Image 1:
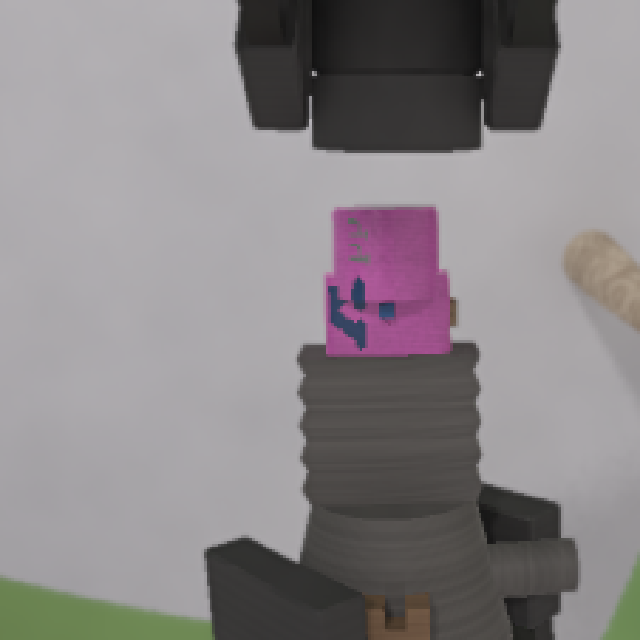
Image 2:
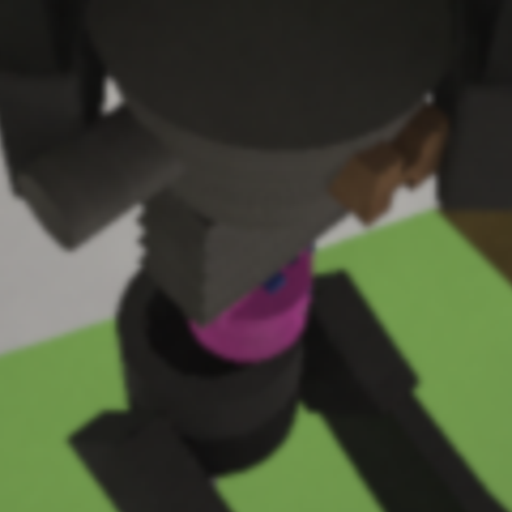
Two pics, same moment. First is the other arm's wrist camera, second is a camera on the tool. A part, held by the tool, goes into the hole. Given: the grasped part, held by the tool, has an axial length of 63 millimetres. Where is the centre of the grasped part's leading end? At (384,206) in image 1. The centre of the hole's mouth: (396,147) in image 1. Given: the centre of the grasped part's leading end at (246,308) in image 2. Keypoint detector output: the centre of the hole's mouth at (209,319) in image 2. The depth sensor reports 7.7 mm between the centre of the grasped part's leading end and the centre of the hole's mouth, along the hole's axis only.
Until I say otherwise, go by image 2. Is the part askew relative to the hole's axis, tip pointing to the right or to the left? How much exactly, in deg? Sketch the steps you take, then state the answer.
Tip at (246,308)
50 mm back along its center line: (267,74)
If it were straight, that would be at (248,40)
The difference has a component of 18.2 px to the right
At about 10.86 px/mm, that's 18.2 / 10.86 = 1.7 mm
Its back end leans asin(1.7 / 50) = 2° that way, so its tip points to the left
=> left, 2 degrees
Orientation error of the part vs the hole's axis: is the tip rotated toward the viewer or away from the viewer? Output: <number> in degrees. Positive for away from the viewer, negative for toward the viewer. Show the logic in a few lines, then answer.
Tip at (246,308)
50 mm back along its center line: (267,74)
If it were straight, that would be at (248,40)
The difference has a component of 32.5 px toward the viewer
At about 8.37 px/mm, that's 32.5 / 8.37 = 3.9 mm
Its back end leans asin(3.9 / 50) = 4° that way, so its tip points away from the viewer
=> 4
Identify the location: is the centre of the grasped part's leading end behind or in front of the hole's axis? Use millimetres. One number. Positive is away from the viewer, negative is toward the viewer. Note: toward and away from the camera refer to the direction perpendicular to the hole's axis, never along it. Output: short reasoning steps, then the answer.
Image 2: tip at (246,308), hole at (209,319)
Image 1: tip at (384,206), hole at (396,147)
Let g be the gap along the axis, d the offset away from image 2's camera, and s the offset to the right in image 2
s ≈ 4.5 mm
In image 2 it looks 1.2 mm out along the axis: 0.49 g + 0.87 d - 0.02 s = 1.2
In image 1 it looks 8.0 mm out along the axis: 1.0 g - 0.05 d + 0.04 s = 8.0
Solving: g = 7.7 mm, d = -2.8 mm
=> -2.8
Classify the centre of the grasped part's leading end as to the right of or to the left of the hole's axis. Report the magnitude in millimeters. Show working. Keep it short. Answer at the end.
Tip at (246,308), hole at (209,319)
Gap along the axis ≈ 7.7 mm
Pushed straight in, it lands at (246,339)
Its miss has a component of 36.3 px to the right
Scale that way ≈ 7.99 px/mm
Offset = 36.3 / 7.99 = 4.5 mm
=> right, 4.5 mm
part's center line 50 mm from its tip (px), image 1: (395,555)
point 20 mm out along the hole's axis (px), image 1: (396,288)
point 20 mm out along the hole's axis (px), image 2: (206,234)
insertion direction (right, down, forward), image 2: [-0.02, 0.66, 0.75]
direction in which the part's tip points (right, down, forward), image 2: [-0.06, 0.60, 0.80]
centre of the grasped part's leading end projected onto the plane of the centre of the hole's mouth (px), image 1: (384,150)
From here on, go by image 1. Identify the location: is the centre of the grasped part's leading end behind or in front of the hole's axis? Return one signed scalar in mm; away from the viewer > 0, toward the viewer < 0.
-5.1
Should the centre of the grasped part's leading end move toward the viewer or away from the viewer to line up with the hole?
away
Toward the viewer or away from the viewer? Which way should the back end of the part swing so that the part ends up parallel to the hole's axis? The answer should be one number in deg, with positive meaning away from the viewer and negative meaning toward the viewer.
5
